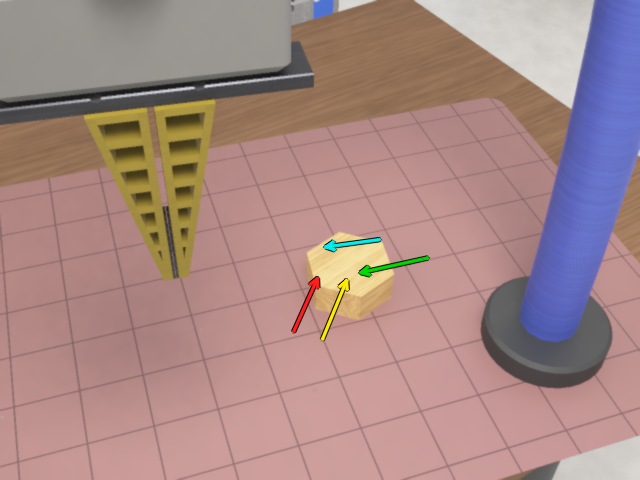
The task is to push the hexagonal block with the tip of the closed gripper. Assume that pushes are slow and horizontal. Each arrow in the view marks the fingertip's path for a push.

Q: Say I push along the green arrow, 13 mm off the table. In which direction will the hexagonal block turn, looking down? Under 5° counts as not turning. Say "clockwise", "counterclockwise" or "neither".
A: neither
